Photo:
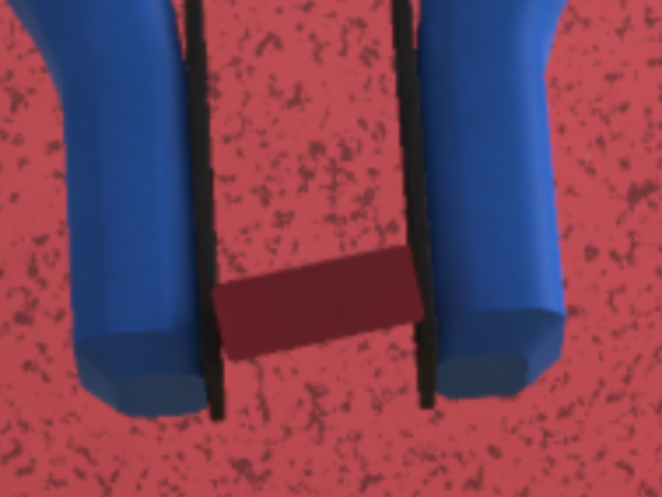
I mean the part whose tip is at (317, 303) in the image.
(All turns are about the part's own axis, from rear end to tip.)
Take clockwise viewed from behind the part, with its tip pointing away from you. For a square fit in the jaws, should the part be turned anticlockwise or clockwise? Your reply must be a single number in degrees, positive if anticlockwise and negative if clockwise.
9
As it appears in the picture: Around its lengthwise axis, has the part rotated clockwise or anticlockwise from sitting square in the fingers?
anticlockwise
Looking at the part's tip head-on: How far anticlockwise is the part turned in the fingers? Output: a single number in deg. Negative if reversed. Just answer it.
9
